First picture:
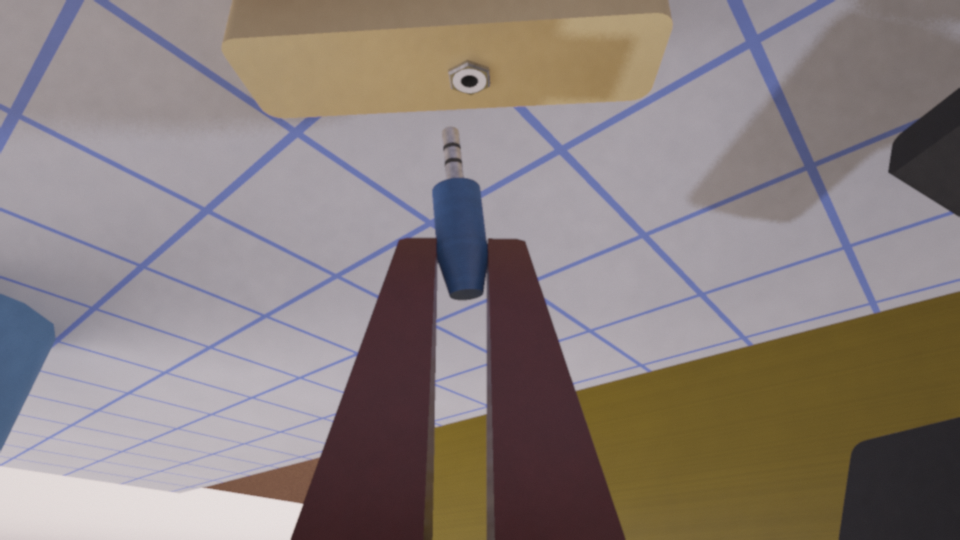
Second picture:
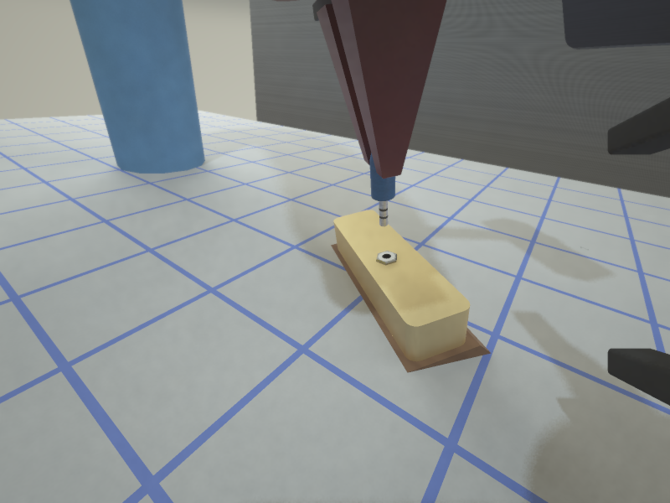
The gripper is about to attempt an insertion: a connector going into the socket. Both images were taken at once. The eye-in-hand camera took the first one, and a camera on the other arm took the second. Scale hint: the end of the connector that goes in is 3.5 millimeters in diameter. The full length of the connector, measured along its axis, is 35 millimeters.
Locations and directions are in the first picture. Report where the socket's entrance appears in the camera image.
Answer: (469, 81)
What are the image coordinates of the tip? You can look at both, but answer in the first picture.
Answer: (450, 130)
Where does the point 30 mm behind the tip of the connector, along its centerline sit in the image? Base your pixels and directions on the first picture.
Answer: (463, 267)
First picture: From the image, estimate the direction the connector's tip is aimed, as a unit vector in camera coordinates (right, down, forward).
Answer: [-0.10, -0.92, 0.37]
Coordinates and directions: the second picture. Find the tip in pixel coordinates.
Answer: (383, 225)
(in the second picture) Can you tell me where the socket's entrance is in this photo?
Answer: (386, 256)
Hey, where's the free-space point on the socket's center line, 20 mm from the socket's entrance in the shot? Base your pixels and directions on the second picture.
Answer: (384, 214)
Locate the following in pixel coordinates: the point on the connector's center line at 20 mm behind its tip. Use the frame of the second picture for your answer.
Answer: (382, 181)
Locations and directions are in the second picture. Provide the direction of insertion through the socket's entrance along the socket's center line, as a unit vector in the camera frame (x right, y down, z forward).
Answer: [0.13, 0.83, 0.54]
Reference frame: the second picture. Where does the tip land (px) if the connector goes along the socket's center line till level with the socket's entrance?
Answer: (385, 251)
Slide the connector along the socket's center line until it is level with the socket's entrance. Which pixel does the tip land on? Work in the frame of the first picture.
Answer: (451, 78)
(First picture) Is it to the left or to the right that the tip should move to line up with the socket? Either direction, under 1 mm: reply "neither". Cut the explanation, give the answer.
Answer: right
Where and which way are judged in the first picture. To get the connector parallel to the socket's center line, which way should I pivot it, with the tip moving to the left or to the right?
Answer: right
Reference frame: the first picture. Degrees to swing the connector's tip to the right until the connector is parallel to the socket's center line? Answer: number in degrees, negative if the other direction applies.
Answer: 5.7
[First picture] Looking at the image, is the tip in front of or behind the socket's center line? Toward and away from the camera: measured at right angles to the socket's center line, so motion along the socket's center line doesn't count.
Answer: in front
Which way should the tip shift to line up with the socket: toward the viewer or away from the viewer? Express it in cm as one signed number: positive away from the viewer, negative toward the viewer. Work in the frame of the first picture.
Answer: 0.07
